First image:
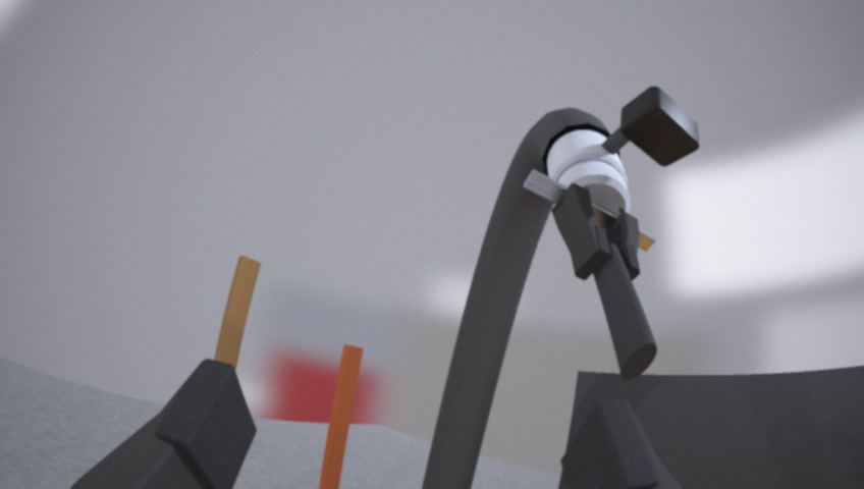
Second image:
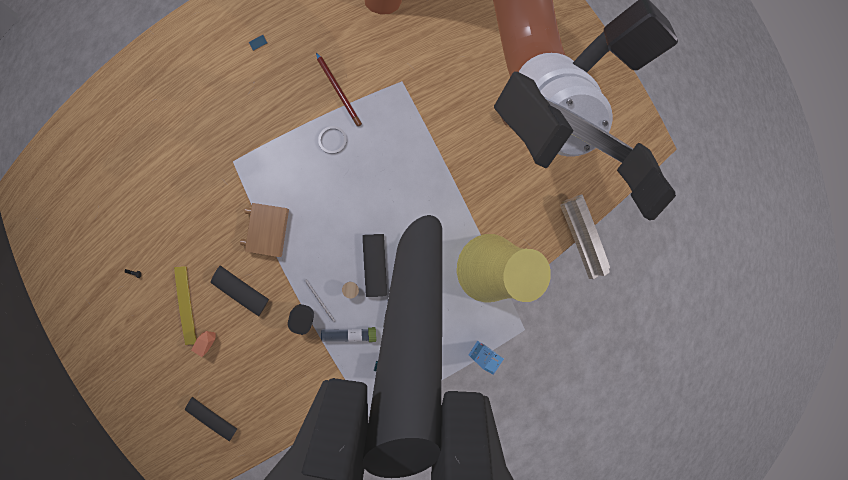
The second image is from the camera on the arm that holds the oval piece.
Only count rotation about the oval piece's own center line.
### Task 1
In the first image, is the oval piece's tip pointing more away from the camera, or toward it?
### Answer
Toward
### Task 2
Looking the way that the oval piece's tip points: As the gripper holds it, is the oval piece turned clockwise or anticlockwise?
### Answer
Clockwise
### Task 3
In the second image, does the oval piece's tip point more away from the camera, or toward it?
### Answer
Away
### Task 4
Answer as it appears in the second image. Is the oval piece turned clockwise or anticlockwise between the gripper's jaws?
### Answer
Clockwise
